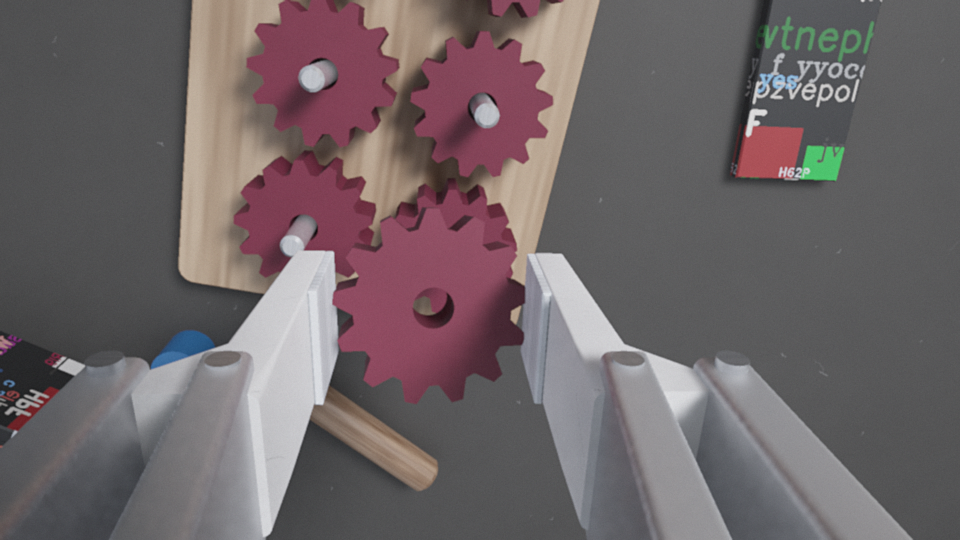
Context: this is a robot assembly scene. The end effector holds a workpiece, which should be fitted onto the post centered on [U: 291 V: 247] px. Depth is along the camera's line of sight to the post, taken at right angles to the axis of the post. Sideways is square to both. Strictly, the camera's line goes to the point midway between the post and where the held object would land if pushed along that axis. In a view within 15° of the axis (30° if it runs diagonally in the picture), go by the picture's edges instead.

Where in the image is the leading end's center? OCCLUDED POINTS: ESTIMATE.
(428, 296)
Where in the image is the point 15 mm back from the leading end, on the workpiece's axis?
(433, 307)
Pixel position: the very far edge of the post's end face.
(289, 254)
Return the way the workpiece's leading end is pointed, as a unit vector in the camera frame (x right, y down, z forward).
[-0.15, -0.11, 0.98]
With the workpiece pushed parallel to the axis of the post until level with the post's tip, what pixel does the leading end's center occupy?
(429, 248)
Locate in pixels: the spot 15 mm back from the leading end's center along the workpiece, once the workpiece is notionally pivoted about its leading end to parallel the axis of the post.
(427, 323)
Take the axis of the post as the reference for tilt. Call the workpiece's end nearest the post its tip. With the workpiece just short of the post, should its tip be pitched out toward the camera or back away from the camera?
Out toward the camera
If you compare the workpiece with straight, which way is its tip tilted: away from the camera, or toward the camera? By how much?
Away from the camera, 15.3 degrees
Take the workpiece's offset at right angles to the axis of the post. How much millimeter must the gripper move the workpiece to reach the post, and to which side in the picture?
37.3 mm to the left
